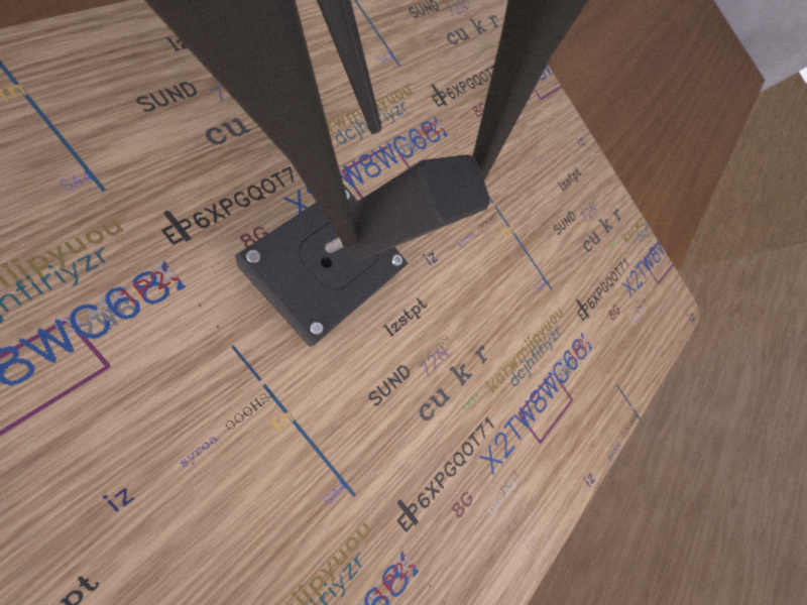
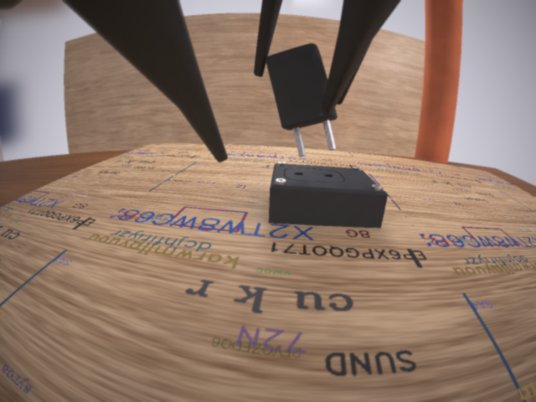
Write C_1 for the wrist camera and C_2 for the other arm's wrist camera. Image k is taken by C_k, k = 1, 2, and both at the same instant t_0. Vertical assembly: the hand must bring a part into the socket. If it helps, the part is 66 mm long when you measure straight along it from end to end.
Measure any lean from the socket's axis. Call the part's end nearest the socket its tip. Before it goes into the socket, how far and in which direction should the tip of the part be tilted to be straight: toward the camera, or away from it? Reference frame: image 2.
11° away from the camera

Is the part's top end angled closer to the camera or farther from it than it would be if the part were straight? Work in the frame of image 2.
It's angled farther from the camera.

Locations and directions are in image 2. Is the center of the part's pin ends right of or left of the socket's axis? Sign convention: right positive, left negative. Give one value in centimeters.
+0.12

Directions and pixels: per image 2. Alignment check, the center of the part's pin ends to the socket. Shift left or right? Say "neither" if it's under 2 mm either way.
neither

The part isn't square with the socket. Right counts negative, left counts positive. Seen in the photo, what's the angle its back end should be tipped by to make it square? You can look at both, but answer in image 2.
-17°

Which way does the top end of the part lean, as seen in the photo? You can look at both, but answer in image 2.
Left

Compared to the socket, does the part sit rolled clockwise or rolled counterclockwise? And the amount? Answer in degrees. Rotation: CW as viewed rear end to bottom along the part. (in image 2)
15° clockwise
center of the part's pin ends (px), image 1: x=345, y=243
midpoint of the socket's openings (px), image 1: x=341, y=251
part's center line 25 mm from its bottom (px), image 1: x=379, y=226
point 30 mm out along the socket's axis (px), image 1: x=356, y=229
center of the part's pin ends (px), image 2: x=317, y=153
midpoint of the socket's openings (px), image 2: x=313, y=174
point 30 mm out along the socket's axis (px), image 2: x=317, y=126
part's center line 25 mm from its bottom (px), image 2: x=308, y=113
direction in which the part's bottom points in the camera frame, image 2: [0.22, 0.97, 0.13]
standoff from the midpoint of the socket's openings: 1.37 cm
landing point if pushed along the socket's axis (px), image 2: x=315, y=174
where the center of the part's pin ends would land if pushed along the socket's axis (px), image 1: x=339, y=252
